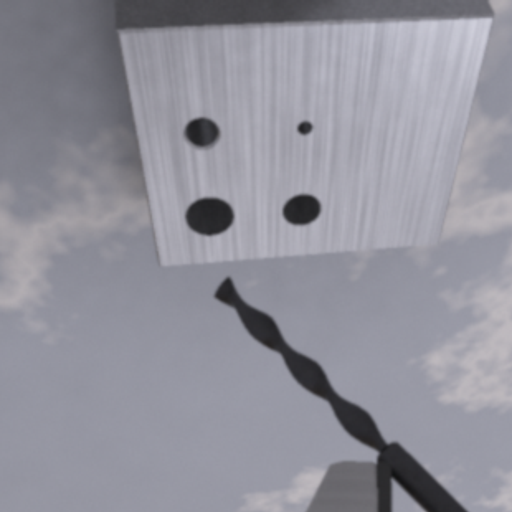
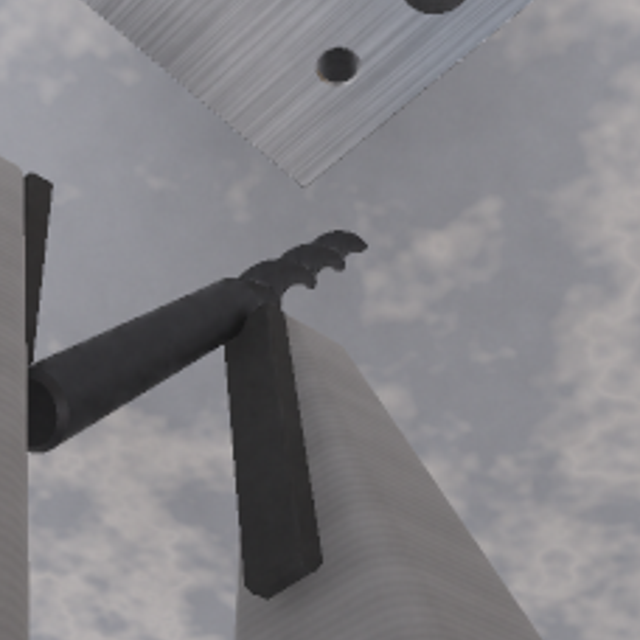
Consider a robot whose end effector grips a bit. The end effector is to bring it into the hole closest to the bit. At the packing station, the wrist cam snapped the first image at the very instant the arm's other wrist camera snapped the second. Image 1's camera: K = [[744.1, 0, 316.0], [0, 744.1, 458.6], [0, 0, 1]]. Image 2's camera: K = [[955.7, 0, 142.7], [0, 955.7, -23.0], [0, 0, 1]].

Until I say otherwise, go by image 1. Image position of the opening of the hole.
[202, 134]

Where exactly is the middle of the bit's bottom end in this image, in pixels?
[222, 287]

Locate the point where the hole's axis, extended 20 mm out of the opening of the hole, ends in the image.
[212, 210]

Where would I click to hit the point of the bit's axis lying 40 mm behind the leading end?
[409, 474]

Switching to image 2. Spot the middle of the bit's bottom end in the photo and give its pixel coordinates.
[349, 243]

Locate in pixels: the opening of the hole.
[338, 66]

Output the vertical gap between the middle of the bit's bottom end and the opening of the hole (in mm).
39.1 mm

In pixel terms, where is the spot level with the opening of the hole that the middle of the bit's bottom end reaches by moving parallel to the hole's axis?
[329, 75]

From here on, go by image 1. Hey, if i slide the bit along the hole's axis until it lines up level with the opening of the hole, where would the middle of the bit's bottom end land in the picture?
[200, 124]

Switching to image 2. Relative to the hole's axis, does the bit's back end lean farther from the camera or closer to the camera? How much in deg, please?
closer, 31 degrees

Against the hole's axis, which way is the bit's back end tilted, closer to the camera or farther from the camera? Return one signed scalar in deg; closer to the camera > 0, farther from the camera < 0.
31

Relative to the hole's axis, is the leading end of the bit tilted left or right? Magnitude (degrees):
right, 15 degrees

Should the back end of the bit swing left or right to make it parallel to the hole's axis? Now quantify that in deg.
right, 15 degrees

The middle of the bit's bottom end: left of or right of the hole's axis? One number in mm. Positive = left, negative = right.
1.5

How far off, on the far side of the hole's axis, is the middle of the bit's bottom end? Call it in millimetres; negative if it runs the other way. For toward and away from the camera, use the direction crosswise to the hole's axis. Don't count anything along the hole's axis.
1.2

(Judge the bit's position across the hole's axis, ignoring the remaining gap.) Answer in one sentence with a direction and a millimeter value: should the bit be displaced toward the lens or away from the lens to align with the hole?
It should be displaced 1.2 mm toward the lens.

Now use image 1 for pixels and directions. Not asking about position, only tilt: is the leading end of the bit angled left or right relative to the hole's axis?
left
